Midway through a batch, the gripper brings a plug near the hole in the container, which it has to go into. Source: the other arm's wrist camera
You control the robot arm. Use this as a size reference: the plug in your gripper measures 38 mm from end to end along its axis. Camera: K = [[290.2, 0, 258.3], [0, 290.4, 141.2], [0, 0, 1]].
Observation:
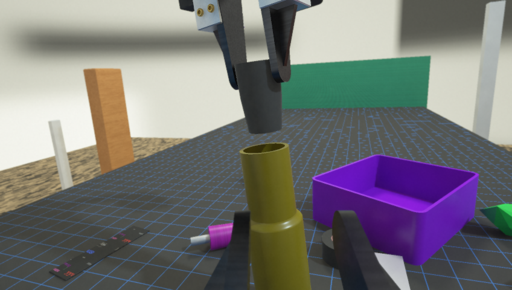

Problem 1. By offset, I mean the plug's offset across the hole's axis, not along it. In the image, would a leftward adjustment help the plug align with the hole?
Yes
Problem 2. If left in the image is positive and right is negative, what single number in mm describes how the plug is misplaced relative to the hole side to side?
-2 mm
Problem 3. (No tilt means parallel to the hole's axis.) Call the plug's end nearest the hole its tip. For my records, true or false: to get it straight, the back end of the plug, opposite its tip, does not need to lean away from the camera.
False
